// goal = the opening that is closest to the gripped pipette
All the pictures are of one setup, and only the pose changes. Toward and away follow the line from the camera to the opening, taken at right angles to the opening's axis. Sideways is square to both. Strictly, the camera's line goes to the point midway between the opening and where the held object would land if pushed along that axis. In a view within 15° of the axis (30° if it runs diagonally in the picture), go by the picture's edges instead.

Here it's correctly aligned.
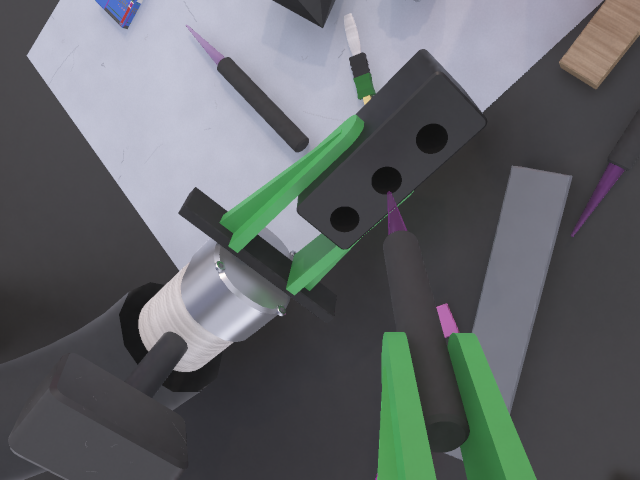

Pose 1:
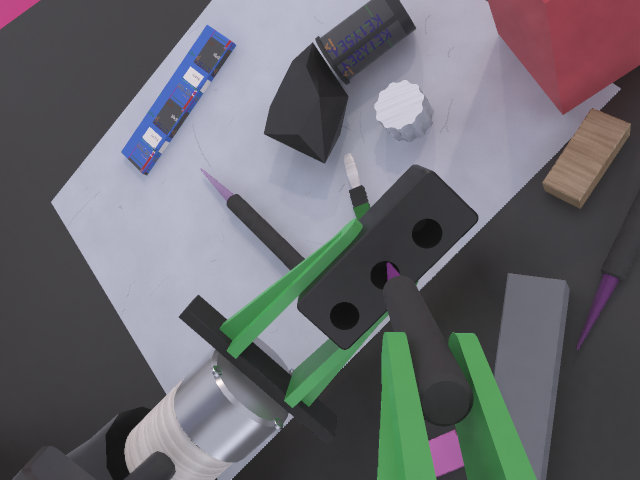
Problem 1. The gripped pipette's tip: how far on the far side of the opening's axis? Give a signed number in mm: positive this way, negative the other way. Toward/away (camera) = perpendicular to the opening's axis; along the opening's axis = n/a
-4.7

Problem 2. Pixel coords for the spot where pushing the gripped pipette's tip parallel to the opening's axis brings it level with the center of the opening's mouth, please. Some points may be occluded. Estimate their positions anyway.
(387, 261)
